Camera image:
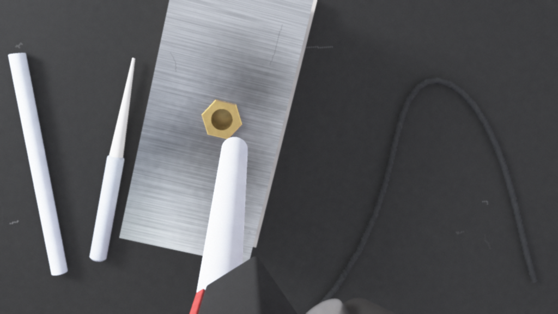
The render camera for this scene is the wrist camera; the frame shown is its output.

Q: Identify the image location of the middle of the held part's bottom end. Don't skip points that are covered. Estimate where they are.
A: (234, 149)
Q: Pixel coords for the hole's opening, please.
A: (221, 119)
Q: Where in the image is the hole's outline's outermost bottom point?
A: (221, 130)
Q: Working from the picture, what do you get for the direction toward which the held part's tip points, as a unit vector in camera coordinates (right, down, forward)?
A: [-0.03, -0.35, 0.93]
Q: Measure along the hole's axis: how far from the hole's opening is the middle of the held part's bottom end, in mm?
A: Can't tell exactly from nearly end-on: about 50 to 75 mm. A side view would help.
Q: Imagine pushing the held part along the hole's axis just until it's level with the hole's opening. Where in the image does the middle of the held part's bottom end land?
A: (237, 126)
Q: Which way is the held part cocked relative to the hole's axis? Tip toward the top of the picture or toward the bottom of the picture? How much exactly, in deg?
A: Up, 11.6°
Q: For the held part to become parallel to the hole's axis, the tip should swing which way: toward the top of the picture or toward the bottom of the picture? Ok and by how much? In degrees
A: Down, 11.6°
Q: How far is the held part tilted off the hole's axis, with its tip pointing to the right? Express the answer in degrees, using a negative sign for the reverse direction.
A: 1.4
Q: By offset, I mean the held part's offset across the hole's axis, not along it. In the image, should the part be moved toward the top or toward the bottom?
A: Top
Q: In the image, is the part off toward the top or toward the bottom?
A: Bottom
